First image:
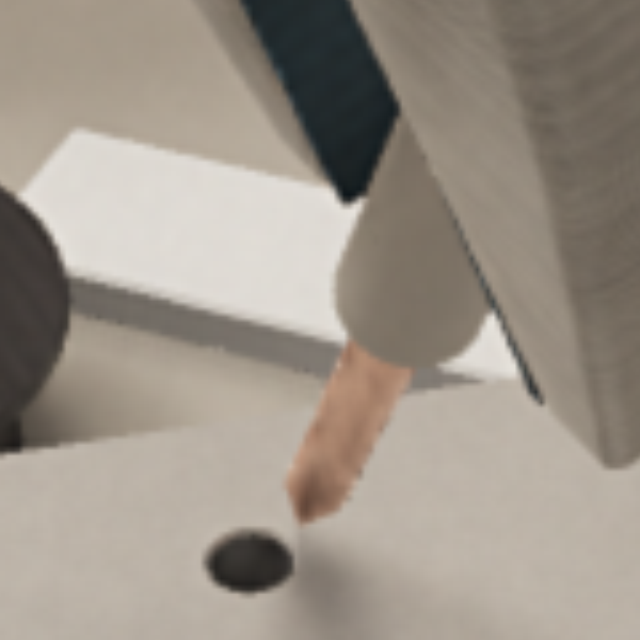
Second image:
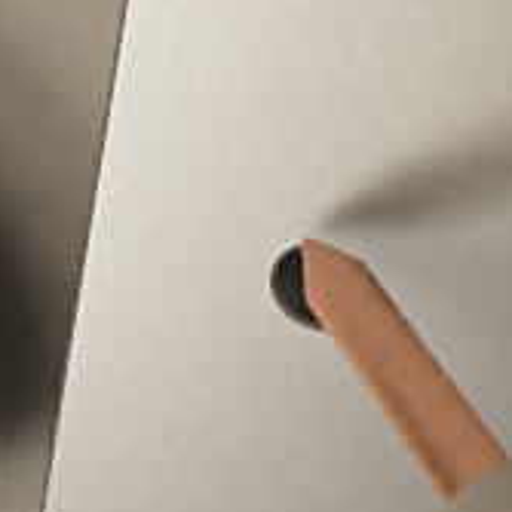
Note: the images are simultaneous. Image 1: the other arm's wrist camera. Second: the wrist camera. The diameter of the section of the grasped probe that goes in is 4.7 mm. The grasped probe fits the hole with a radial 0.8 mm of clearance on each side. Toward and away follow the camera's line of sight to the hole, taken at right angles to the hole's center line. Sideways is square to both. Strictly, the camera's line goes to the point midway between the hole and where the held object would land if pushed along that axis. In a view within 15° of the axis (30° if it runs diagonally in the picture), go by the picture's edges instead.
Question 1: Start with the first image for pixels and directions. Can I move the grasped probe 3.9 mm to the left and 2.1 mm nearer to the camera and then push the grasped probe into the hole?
Not yet. Swing the grasped probe's tail end 11° to the left and 25° further from the camera, pivoting on its tip. Then make that move, and guide it straight in.
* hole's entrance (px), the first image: (250, 560)
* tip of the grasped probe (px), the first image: (300, 522)
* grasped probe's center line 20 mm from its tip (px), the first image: (353, 412)
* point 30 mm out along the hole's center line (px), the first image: (220, 235)
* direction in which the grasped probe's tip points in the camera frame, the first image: [-0.25, 0.32, 0.92]
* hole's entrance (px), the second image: (319, 288)
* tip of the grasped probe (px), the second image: (306, 241)
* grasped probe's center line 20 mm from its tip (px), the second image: (407, 382)
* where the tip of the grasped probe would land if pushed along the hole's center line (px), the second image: (310, 230)
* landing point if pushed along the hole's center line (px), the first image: (301, 537)
